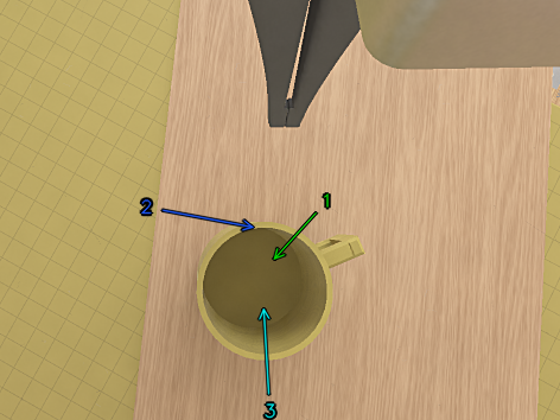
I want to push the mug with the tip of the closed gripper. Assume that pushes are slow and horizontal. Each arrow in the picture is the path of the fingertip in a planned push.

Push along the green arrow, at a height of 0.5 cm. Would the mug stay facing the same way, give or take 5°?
Yes.
